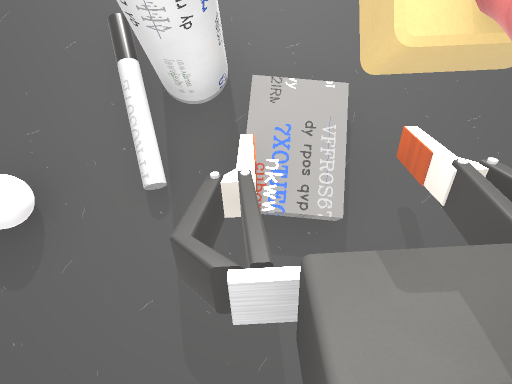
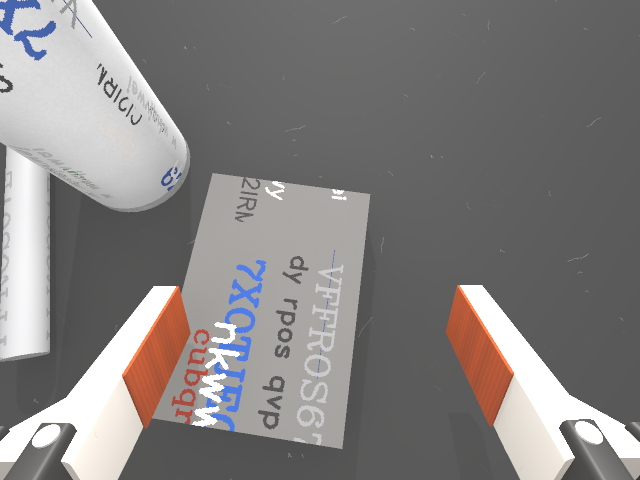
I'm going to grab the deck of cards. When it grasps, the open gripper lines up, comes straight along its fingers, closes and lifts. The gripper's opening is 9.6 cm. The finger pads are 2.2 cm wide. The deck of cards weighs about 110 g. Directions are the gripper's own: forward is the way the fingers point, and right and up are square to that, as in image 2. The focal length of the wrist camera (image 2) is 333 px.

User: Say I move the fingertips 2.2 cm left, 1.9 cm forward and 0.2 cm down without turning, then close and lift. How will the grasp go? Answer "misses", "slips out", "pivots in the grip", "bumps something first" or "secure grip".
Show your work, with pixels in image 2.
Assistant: Open fingertips: (148, 283) and (380, 282)
Their height above the table: 1.5 cm
Way in: clear.
The fingers overlap it by 1.7 cm from their tips.
Width at the pads: 7.3 cm
Once gripped, the pads press on it about 10° from head-on.
Weight: about 110 g
Center of mass: (273, 298)
The pads can hold that.
Answer: secure grip

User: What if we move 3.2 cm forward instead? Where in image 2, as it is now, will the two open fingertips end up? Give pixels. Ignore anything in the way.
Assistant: (210, 262) and (425, 261)

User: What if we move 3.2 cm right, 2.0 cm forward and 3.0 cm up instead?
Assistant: (275, 211) and (534, 210)

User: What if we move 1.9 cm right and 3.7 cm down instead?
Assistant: (248, 380) and (479, 378)

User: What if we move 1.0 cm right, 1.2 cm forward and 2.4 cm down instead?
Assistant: (230, 334) and (454, 333)

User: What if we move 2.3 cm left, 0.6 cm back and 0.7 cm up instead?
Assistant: (105, 304) and (391, 303)
